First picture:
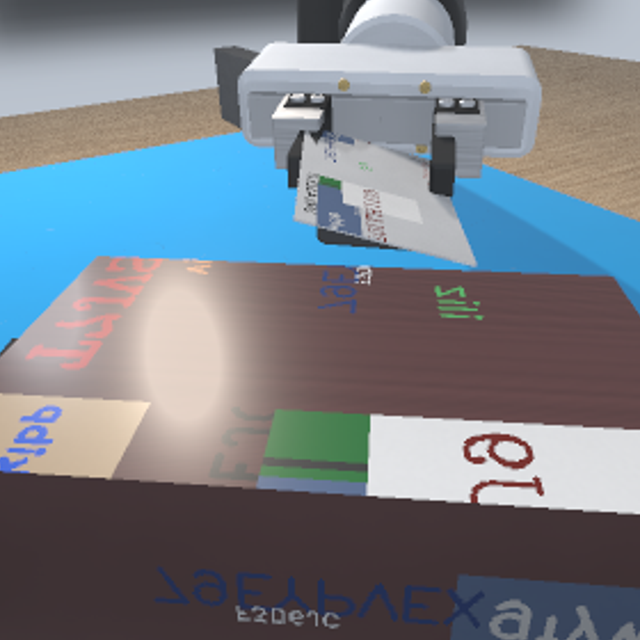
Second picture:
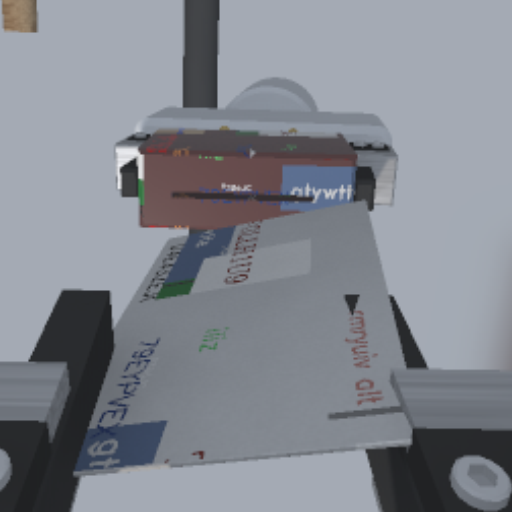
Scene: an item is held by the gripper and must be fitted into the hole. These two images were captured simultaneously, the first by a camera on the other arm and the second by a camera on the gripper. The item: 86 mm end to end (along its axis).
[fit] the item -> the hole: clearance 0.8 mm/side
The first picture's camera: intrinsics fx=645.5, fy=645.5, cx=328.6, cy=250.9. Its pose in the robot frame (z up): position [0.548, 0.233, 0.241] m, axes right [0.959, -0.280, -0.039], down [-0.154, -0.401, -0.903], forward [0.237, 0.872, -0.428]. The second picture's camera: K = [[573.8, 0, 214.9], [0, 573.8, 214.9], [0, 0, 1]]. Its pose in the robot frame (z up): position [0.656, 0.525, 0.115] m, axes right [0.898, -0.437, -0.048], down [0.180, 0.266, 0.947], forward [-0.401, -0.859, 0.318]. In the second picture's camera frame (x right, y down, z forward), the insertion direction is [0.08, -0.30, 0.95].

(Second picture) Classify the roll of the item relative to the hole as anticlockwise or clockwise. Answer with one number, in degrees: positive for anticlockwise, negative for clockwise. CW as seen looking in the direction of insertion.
+16

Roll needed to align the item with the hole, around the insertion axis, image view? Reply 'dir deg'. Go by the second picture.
cw 16

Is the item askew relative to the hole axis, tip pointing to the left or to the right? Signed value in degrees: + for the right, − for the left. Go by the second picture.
+5

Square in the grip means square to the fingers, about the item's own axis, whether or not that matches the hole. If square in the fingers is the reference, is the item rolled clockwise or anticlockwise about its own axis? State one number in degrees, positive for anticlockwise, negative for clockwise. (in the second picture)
+16

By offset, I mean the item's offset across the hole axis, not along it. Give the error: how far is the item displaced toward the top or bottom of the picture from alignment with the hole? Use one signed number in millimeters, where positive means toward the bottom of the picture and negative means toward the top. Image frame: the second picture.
-13.4 mm

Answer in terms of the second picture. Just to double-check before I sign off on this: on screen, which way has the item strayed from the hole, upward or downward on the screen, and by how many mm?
Upward, 13.4 mm

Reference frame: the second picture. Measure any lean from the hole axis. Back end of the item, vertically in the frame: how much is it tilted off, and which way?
3°, down

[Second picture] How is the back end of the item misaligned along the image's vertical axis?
Tilted down
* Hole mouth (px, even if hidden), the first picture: [341, 335]
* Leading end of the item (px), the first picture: [386, 243]
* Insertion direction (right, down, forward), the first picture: [-0.09, 0.42, -0.90]
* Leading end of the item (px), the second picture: [263, 221]
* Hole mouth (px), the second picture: [242, 196]
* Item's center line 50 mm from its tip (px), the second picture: [240, 318]
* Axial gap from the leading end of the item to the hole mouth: 0.0699 m
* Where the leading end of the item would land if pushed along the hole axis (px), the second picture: [263, 163]
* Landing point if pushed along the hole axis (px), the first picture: [384, 399]
